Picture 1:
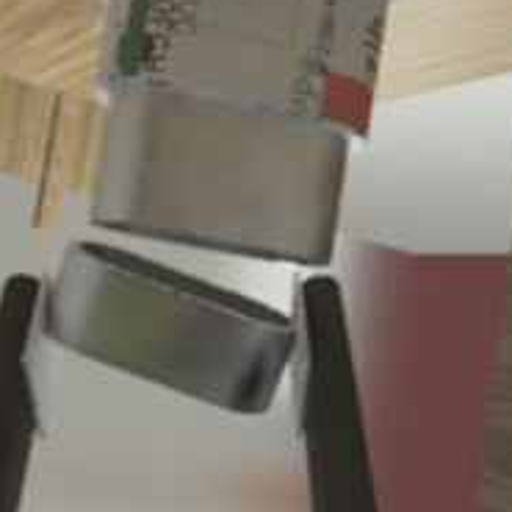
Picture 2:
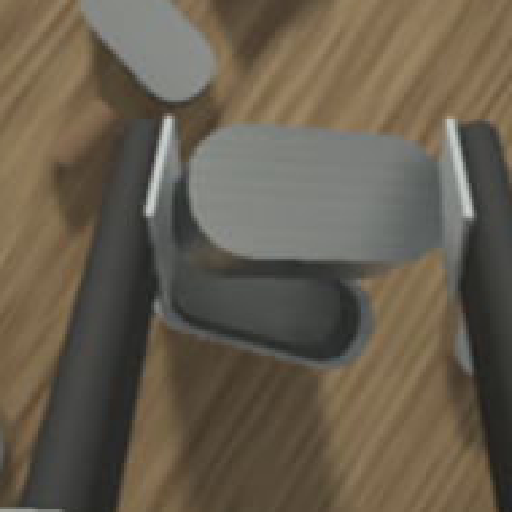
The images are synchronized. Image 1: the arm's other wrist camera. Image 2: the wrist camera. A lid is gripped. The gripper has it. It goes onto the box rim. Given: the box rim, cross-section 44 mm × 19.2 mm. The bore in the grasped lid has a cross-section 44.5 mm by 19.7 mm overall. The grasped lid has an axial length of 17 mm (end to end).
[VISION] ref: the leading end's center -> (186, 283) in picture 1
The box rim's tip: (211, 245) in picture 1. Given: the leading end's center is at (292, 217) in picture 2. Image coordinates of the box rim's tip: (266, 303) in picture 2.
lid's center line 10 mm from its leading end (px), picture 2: (311, 204)
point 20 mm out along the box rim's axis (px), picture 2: (279, 315)
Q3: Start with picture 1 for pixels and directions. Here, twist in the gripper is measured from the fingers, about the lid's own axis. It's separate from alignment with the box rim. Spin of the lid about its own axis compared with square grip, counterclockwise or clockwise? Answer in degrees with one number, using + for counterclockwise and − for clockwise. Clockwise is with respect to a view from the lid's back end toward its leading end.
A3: +3
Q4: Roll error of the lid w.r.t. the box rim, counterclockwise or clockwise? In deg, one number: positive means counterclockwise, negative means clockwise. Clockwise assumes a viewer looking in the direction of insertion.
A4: +15
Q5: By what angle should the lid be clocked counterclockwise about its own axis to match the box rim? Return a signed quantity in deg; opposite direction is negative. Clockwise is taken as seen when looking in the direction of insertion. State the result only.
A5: -15
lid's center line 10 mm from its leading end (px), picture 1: (168, 330)
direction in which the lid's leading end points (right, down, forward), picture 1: [0.35, -0.92, -0.19]
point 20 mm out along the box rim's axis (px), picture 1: (193, 357)
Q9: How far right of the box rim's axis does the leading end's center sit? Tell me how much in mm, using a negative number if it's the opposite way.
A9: -3.5
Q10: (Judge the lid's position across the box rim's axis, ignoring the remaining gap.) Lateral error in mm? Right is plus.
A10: -3.5 mm
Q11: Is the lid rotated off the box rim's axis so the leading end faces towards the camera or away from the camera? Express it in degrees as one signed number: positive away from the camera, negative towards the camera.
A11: -15
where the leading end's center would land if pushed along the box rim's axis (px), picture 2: (288, 218)
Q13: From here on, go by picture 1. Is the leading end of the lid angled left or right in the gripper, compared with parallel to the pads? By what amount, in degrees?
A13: 20° right
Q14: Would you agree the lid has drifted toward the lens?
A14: No
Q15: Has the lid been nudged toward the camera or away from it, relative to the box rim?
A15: Away from it
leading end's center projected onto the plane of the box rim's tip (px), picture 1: (191, 251)
